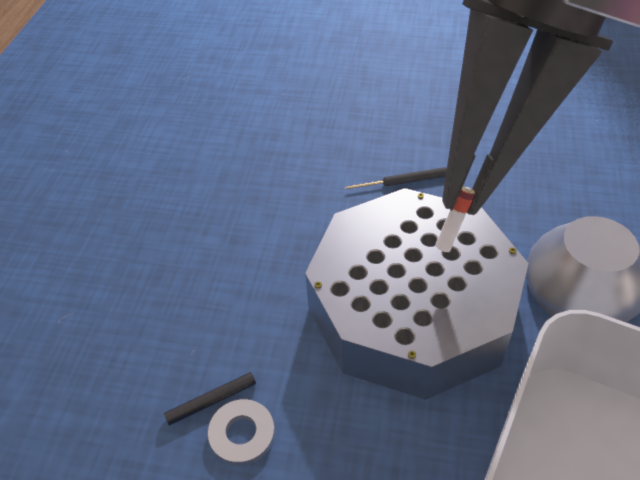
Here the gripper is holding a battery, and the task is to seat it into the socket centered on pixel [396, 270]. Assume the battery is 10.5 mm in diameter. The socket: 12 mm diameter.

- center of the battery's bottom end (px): (442, 248)
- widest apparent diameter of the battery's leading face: 15 px
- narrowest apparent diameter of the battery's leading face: 6 px
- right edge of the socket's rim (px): (405, 271)
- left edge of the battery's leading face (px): (435, 245)
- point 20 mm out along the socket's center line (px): (397, 252)
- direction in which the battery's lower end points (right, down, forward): [-0.28, 0.85, 0.45]
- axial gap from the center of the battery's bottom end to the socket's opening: 21.7 mm
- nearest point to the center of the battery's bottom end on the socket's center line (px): (398, 250)
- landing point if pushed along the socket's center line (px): (439, 268)

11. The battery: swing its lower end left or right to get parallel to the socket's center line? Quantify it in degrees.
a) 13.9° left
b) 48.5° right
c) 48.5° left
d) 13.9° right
d

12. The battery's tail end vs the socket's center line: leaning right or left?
right

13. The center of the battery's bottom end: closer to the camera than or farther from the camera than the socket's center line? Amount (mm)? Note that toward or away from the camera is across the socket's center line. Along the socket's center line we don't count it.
farther, 6.7 mm

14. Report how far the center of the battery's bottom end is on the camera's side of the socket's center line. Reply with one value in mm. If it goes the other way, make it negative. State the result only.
-6.7

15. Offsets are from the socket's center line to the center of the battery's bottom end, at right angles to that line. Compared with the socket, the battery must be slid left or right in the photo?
Left

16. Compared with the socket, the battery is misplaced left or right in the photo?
Right

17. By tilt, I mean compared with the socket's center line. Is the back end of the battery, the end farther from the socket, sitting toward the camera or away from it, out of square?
Away from it

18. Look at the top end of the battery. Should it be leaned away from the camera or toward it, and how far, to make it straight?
Toward the camera, 24.7 degrees
